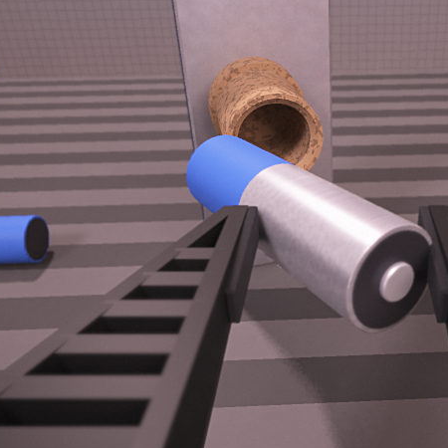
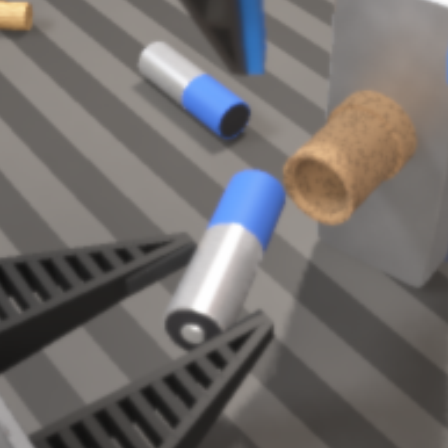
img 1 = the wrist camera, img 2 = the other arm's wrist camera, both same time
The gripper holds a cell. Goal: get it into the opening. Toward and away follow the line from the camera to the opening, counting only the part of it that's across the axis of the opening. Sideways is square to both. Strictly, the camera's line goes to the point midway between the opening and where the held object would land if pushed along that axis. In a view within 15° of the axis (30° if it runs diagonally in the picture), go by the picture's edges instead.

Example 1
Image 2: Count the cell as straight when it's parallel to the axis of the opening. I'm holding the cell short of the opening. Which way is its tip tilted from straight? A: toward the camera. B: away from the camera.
B
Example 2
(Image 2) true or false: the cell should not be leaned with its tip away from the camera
true
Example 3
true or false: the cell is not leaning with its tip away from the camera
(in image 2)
false
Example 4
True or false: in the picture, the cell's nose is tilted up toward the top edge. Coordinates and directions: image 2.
True
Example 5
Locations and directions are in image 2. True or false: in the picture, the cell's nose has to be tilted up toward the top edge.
False
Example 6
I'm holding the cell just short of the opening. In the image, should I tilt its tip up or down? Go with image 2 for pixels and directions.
Down
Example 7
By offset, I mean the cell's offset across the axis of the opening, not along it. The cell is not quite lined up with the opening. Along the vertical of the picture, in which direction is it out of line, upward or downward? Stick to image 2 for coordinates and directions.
Upward
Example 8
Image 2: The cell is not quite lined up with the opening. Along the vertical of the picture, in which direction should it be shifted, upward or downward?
Downward
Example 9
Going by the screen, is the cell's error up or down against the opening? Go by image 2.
The error is up on the screen.
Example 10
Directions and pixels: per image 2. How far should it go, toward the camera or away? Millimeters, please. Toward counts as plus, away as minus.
+11.0 mm
